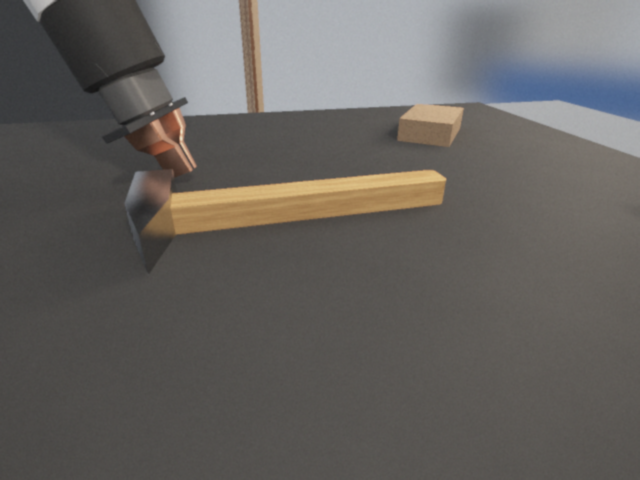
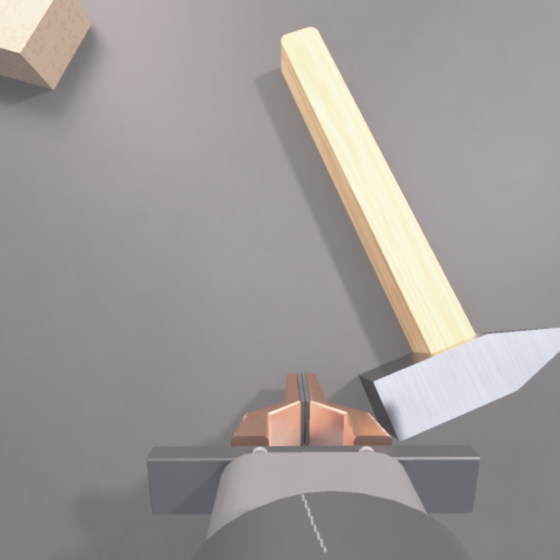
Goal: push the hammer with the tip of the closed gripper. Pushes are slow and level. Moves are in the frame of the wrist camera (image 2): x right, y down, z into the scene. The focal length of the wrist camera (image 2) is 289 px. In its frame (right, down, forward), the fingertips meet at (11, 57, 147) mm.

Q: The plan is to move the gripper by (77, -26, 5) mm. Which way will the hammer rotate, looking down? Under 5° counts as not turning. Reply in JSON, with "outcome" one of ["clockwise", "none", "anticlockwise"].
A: {"outcome": "none"}
